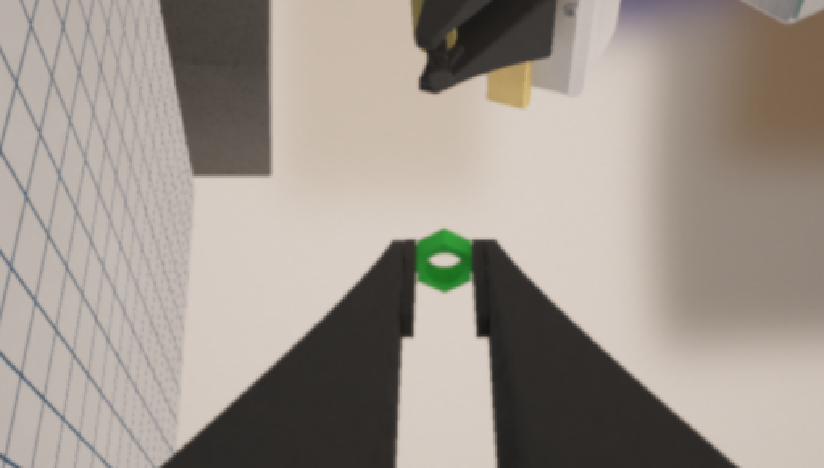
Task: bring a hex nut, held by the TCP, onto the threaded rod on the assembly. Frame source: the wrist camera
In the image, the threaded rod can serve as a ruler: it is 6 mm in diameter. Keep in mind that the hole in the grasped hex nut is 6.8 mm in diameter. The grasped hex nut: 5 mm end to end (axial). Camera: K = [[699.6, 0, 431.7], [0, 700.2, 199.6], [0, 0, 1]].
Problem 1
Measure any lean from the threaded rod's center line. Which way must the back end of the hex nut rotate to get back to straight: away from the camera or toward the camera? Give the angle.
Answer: Away from the camera, 10°
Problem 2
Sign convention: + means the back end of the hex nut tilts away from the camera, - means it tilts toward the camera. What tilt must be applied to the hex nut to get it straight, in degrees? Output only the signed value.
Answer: +10
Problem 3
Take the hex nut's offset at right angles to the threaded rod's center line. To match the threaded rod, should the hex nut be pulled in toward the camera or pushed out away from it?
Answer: Pushed out
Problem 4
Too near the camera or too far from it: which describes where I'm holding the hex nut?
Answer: Too near the camera.
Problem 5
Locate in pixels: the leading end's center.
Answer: [444, 251]
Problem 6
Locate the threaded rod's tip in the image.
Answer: [440, 80]
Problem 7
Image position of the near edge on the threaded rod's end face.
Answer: [439, 70]
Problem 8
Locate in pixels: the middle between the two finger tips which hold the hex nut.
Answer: [444, 249]
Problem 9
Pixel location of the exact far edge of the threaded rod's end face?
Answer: [441, 90]
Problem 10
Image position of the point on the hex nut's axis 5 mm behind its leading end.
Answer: [444, 268]
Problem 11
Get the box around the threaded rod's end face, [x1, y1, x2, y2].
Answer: [429, 70, 452, 90]
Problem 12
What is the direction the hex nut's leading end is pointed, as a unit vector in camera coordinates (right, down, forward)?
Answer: [0.01, -0.54, 0.84]
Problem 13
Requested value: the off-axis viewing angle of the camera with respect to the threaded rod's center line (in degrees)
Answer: 33
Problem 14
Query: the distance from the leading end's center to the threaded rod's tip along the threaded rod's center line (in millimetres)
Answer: 62.9
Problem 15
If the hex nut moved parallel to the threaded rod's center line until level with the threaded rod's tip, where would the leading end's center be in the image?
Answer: [425, 67]
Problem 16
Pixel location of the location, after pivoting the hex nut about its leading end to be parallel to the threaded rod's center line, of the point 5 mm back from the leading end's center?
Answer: [446, 272]
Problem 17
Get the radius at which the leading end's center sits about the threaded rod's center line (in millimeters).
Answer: 5.5
